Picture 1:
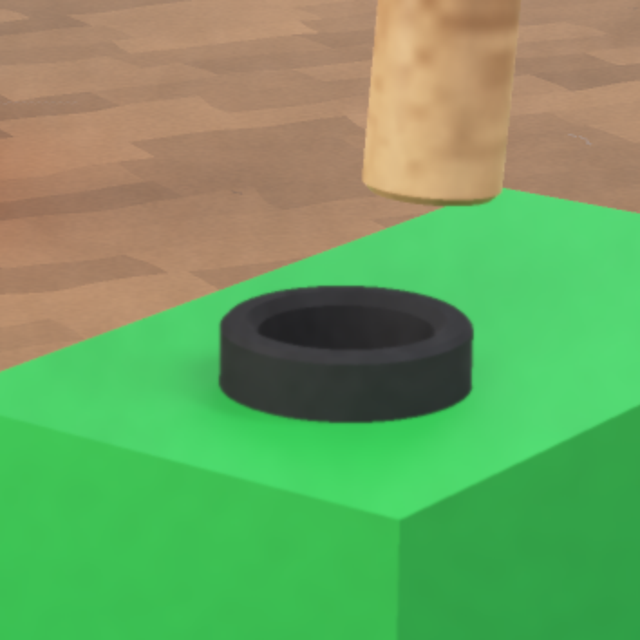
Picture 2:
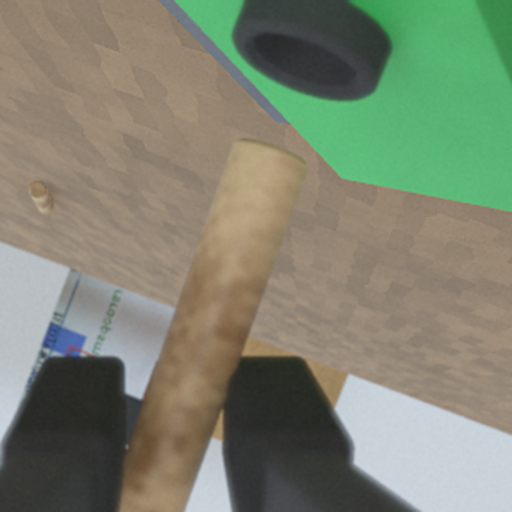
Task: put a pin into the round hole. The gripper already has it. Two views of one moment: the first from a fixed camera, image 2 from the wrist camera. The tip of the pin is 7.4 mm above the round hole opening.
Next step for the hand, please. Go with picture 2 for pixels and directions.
Tilt the pin's rear end 5 degrees closer to the camera, pivoting on its tip. Move the pin 5.4 mm closer to the camera. Then push it straight in.

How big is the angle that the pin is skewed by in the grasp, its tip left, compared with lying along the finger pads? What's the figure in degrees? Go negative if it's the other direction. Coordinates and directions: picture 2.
-19

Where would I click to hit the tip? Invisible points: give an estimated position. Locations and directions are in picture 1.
(431, 193)

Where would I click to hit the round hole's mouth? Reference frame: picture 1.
(346, 319)

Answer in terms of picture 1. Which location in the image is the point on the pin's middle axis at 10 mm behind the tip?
(446, 28)

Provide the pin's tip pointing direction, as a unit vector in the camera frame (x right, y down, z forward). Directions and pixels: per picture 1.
[-0.06, 0.95, 0.30]

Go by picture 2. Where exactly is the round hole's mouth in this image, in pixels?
(302, 65)

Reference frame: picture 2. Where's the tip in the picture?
(272, 151)

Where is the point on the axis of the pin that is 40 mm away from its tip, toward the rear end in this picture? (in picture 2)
(149, 500)

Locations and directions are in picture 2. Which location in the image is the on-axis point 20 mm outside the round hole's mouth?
(228, 255)

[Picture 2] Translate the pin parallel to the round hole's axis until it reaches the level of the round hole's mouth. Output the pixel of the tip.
(298, 85)

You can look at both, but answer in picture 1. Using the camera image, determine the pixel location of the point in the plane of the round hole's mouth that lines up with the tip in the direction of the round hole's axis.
(427, 310)

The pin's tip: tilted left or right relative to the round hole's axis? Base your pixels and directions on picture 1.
Left
